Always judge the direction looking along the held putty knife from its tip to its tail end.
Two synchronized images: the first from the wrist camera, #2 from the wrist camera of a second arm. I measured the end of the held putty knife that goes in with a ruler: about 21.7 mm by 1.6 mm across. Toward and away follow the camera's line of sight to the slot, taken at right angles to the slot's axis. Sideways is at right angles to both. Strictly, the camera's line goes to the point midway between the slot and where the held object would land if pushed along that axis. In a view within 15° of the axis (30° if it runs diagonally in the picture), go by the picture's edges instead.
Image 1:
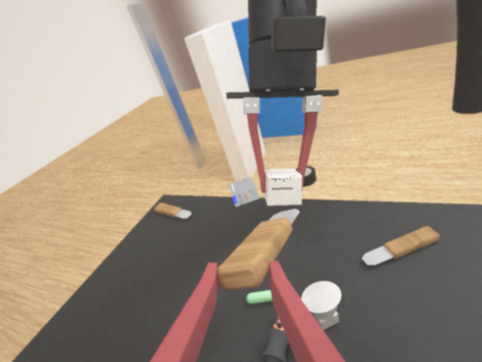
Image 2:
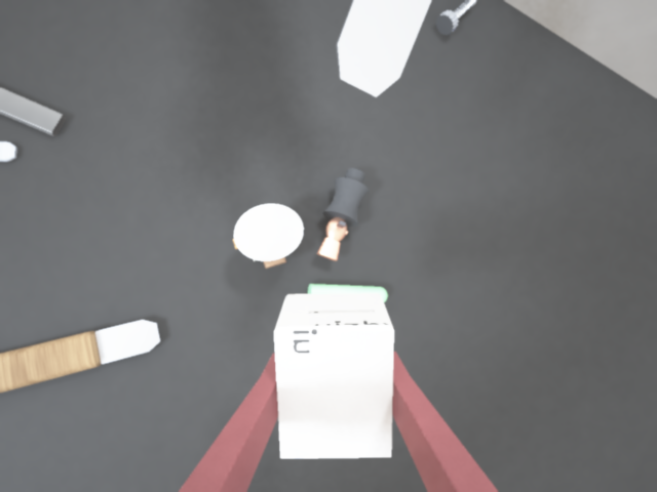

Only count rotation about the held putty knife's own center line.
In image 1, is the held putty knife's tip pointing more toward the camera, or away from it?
Away
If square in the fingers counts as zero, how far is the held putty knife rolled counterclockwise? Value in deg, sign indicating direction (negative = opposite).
-18
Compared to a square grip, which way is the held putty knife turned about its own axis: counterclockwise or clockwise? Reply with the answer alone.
Clockwise
